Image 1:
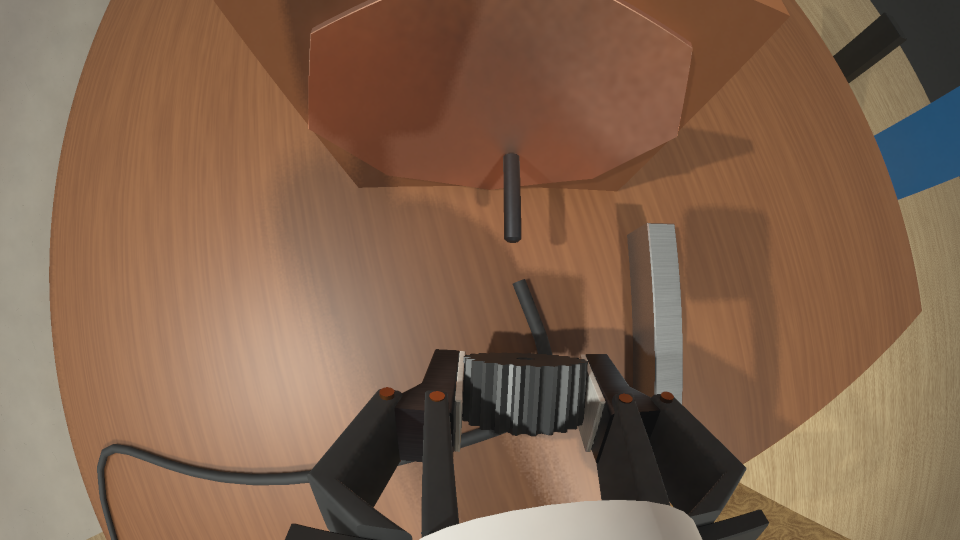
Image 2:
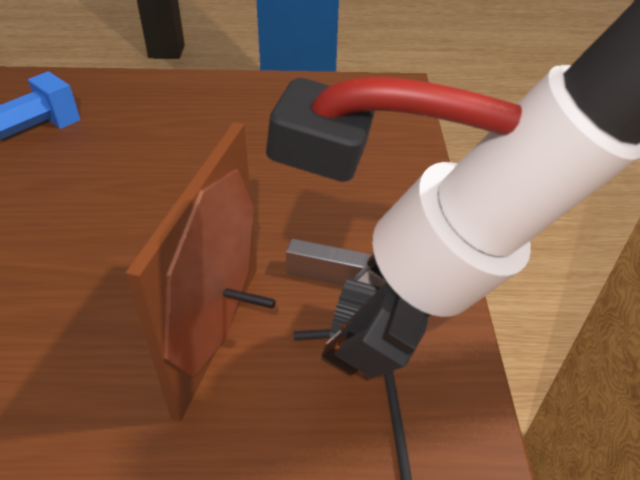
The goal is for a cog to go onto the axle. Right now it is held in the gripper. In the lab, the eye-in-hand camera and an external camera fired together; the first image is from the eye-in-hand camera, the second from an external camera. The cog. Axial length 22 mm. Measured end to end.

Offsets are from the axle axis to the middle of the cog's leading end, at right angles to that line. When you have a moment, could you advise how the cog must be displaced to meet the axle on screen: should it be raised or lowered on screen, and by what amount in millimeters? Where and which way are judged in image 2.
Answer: Lowered, 5.1 mm

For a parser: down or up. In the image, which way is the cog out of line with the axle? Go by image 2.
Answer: up

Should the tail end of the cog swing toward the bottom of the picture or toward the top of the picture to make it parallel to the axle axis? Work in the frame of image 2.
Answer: up

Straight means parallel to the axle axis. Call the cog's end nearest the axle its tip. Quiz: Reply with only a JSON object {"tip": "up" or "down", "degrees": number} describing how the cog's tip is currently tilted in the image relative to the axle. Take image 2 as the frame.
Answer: {"tip": "up", "degrees": 3}

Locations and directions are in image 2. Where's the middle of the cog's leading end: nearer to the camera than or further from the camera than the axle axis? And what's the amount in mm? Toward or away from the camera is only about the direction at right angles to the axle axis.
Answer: 0.3 mm further

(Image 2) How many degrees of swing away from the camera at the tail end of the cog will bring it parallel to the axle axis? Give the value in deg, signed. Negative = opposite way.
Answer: 0
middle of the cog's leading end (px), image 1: [525, 358]
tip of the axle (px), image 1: [512, 241]
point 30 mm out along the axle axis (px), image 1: [513, 322]
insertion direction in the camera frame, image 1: [0.01, -0.99, 0.14]
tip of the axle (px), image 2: [274, 304]
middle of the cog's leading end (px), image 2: [339, 311]
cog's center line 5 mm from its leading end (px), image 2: [347, 313]
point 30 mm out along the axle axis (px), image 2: [318, 314]
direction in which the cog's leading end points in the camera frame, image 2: [-0.95, -0.25, 0.20]
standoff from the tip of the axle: 42.9 mm
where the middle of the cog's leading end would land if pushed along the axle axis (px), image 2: [276, 296]
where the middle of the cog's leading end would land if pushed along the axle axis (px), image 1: [525, 240]
